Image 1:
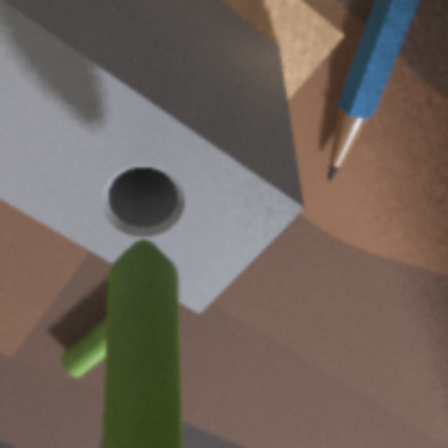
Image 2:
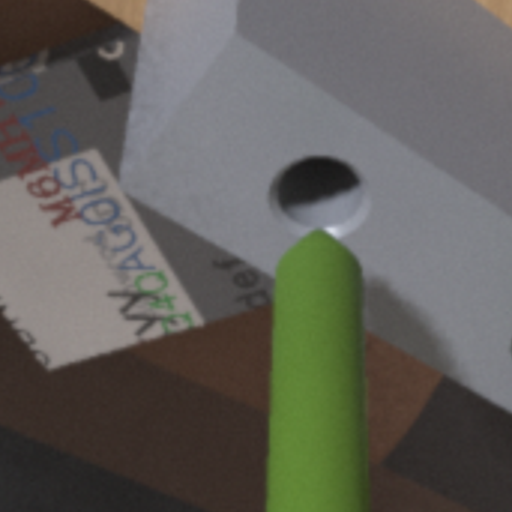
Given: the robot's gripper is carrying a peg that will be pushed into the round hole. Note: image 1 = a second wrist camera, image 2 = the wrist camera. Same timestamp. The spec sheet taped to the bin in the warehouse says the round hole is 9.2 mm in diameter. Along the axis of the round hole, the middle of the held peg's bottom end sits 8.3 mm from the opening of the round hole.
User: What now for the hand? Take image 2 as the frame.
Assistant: Shift the peg 1.1 mm further from the camera. Then guide it straight in.
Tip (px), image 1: (143, 250)
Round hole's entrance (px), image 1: (143, 202)
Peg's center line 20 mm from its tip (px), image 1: (142, 365)
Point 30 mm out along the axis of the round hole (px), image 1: (142, 364)
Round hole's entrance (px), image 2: (319, 199)
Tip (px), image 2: (319, 242)
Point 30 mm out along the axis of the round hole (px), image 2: (318, 407)
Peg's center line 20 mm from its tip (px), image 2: (318, 381)
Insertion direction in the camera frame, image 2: [-0.01, -0.81, 0.59]
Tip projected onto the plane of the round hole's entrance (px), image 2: (319, 190)
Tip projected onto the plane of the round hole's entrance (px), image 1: (143, 209)
